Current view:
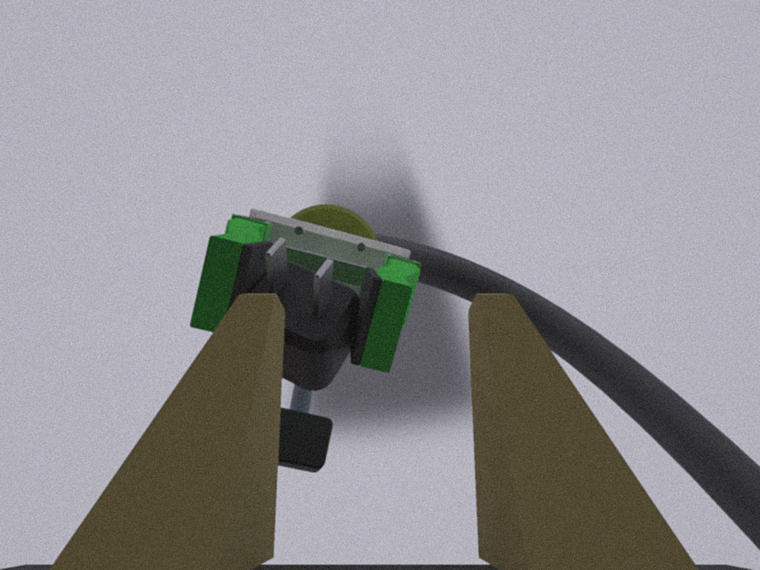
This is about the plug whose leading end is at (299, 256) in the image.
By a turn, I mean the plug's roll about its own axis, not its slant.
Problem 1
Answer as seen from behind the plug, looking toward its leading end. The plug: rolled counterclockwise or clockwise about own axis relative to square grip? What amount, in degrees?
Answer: 18° counterclockwise
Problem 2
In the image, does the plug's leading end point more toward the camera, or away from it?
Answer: Toward
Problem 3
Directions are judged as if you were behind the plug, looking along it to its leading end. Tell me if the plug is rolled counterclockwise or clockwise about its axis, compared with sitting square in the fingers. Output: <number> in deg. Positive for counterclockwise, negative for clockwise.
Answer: 18
